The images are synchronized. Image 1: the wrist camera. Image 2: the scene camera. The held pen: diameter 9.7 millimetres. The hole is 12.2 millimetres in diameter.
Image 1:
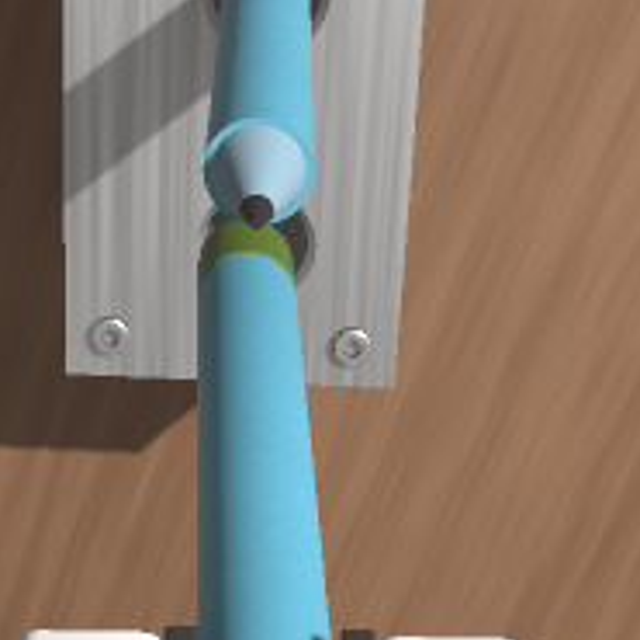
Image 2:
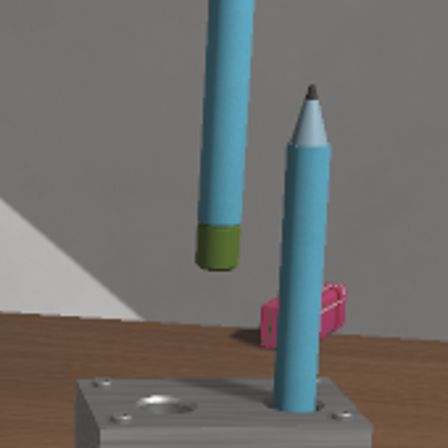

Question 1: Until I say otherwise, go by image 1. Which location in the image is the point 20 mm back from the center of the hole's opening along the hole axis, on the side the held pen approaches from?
[252, 312]

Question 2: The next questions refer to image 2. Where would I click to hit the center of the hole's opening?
[166, 405]

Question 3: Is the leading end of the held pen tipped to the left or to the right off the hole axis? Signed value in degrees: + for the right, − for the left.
-1

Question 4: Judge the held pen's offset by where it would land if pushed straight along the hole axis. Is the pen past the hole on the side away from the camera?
Yes

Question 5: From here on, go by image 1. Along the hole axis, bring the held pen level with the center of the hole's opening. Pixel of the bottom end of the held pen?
[250, 159]

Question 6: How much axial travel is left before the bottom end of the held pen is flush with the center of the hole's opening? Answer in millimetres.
31.3 mm

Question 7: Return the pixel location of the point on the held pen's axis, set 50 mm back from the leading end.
[256, 486]

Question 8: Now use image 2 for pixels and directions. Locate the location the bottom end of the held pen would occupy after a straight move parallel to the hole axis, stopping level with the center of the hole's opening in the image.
[210, 403]

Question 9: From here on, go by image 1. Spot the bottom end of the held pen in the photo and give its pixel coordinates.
[245, 260]

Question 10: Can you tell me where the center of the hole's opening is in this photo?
[255, 246]

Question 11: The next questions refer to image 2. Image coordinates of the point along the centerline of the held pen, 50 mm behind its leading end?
[229, 39]

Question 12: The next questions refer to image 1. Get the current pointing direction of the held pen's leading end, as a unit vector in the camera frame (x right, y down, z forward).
[-0.04, -0.50, 0.86]

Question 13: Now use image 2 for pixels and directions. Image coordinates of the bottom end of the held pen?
[216, 267]

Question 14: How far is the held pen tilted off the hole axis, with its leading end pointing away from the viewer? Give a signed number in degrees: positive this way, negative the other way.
+2

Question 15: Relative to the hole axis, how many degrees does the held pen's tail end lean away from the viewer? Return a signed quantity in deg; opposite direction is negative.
-2
